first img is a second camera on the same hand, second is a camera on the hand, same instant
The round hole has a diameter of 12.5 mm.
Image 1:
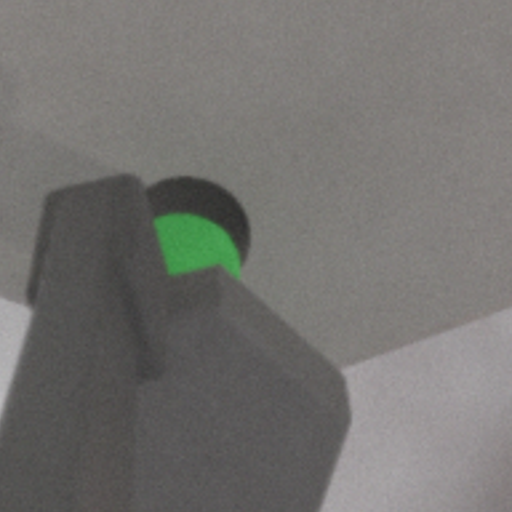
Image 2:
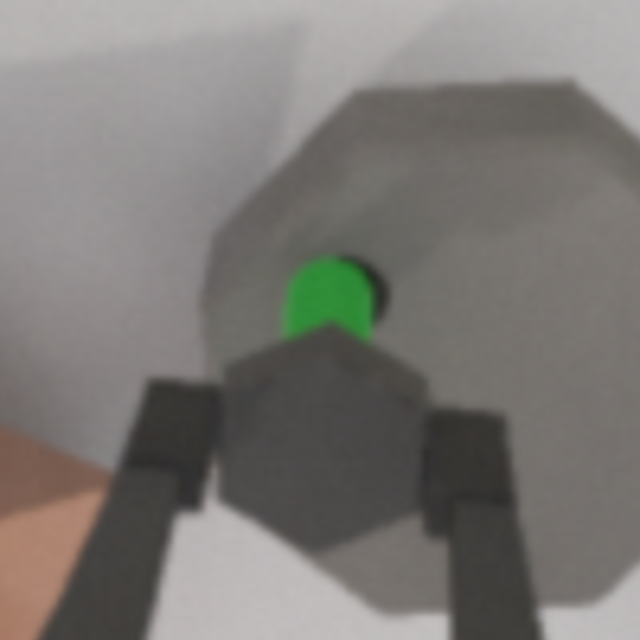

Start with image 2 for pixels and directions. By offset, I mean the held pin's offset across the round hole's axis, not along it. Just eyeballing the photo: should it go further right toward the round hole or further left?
It should go further right.
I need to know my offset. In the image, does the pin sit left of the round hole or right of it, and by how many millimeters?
Left of it, 2 mm
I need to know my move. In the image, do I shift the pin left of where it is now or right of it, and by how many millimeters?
Right of it, 2 mm
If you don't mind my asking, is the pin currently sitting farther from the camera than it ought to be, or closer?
closer
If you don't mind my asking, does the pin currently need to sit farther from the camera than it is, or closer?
farther
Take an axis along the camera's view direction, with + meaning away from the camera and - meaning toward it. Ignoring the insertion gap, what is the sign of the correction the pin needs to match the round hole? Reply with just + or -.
+
